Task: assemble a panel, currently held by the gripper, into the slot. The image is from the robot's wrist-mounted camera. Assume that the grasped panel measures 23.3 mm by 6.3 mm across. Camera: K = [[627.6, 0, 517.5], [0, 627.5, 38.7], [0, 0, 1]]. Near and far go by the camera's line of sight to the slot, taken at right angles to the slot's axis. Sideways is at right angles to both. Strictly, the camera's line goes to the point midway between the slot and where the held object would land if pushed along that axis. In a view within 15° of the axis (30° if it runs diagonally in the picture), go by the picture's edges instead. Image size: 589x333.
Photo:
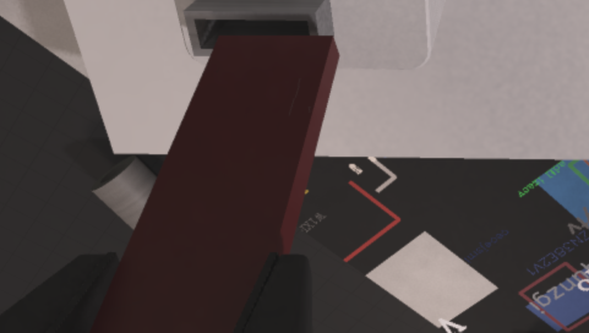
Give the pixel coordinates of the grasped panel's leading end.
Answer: (280, 45)

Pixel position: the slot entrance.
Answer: (253, 34)

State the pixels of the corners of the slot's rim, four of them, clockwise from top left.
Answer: (193, 19), (307, 20), (311, 50), (200, 48)

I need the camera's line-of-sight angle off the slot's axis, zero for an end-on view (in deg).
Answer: 34

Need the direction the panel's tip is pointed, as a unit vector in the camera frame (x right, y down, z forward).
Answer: [0.00, -0.74, 0.67]

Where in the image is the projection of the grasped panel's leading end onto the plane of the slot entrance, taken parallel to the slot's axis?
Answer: (287, 35)

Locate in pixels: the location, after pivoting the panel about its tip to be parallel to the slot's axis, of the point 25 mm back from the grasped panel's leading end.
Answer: (231, 110)

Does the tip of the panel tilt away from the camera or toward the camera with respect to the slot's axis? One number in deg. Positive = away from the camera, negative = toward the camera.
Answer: -16

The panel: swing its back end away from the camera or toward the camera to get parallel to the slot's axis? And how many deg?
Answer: 16° toward

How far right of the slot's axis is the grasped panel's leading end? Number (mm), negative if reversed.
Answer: +6

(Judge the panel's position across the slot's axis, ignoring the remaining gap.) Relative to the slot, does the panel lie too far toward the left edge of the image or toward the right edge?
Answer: It lies too far toward the right edge.

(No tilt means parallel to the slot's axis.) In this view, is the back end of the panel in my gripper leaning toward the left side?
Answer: No

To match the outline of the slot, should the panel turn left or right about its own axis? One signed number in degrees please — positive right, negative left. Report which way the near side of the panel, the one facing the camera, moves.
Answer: +1
